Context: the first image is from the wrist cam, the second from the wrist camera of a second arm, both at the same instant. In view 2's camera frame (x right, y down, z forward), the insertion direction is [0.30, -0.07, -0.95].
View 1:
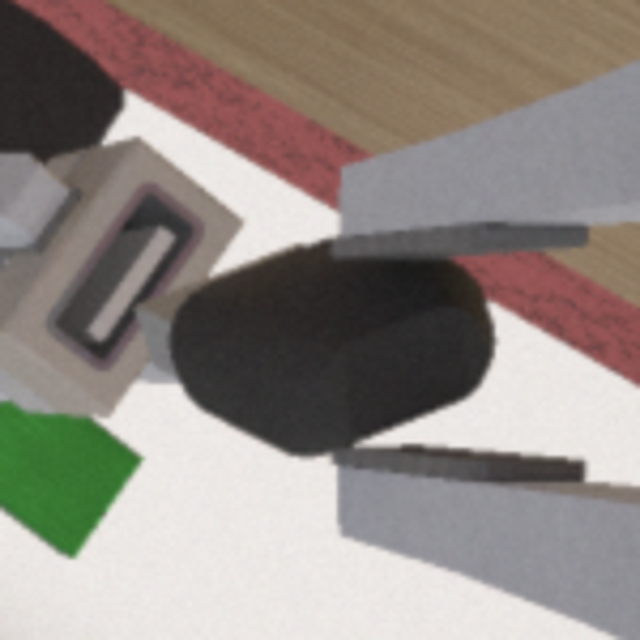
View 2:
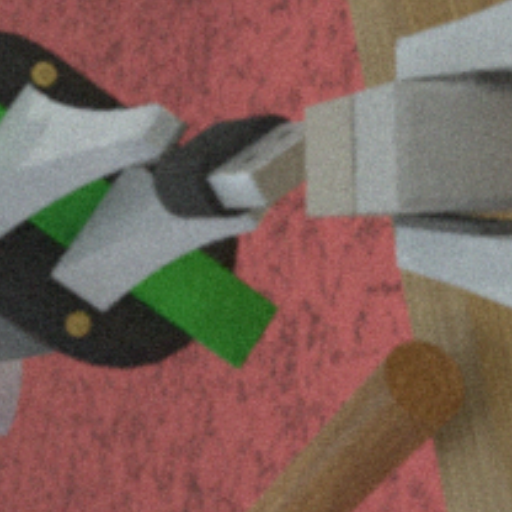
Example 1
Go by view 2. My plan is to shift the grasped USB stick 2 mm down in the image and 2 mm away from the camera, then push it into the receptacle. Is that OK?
No. Tilt the grasped USB stick's tail end 3° down in the image and 7° away from the camera, pivoting on its tip. Turn it 33° counterclockwise, as seen from its tail end. Then make that move, and push it straight in.
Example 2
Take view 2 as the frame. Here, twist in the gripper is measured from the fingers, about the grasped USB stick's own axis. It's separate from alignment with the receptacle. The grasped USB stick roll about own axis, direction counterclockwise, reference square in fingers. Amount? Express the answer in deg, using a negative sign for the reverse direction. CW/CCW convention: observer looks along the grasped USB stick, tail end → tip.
21
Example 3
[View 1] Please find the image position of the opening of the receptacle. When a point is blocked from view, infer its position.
(125, 276)
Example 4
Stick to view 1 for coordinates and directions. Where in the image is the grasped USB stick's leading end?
(227, 305)
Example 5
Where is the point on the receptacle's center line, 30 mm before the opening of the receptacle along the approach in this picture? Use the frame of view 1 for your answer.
(274, 262)
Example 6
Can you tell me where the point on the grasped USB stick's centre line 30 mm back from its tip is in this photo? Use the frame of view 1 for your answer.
(387, 363)
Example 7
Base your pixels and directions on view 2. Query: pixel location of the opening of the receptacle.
(390, 162)
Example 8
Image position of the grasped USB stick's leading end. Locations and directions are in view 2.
(299, 161)
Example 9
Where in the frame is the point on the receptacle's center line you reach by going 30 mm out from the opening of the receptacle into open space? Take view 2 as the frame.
(294, 178)
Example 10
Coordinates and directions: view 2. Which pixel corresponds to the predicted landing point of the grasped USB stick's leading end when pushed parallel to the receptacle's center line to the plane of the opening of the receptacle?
(370, 148)
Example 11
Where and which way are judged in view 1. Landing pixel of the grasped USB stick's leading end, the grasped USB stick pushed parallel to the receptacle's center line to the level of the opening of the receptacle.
(124, 310)
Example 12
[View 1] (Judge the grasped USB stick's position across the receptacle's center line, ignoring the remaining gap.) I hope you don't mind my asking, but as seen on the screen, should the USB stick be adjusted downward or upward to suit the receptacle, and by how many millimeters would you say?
Upward, 2 mm
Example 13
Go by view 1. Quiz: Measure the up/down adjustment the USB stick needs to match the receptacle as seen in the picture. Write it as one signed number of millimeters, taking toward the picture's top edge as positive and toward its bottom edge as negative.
+2 mm
